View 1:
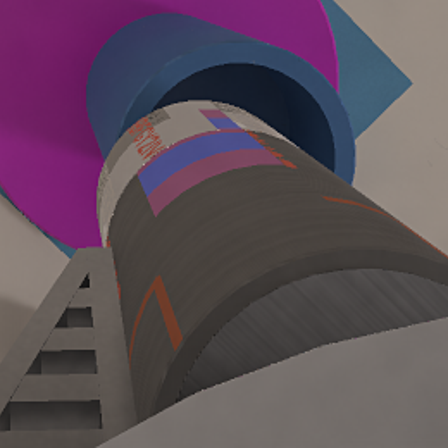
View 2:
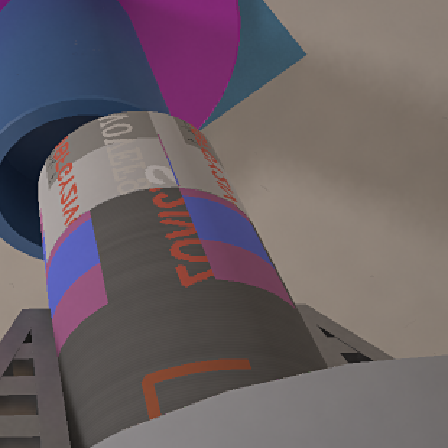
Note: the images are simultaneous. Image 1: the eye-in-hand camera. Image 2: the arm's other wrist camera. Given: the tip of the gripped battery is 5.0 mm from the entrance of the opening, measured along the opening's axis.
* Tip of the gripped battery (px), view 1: (197, 200)
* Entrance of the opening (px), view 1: (235, 162)
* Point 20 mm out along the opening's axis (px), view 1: (275, 202)
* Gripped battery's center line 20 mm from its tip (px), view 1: (228, 248)
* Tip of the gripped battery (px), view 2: (127, 186)
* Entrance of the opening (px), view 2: (82, 189)
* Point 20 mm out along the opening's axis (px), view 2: (93, 264)
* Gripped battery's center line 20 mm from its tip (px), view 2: (151, 267)
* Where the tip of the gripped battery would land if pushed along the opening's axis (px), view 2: (123, 170)
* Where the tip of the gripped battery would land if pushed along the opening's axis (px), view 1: (191, 190)
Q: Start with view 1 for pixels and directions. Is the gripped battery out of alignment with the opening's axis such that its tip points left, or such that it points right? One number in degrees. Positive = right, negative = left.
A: 1.5
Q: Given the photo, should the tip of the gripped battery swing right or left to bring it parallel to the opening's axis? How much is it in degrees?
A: 1.5 degrees left
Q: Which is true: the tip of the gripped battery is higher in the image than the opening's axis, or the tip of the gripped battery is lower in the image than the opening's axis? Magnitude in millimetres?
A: 4.8 mm lower
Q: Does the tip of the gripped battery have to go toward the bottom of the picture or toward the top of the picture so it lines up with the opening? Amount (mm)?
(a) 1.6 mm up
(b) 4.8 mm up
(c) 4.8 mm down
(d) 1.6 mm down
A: b
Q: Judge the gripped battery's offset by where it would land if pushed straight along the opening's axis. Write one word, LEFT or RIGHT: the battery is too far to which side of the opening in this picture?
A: LEFT
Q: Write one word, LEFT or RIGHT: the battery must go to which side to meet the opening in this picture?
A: RIGHT
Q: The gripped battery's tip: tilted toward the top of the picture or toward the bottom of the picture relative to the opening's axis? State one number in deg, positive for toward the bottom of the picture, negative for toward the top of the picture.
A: 0.6
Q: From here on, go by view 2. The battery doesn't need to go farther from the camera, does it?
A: Yes, it does.
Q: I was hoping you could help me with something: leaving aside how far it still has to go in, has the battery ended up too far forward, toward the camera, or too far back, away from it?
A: forward
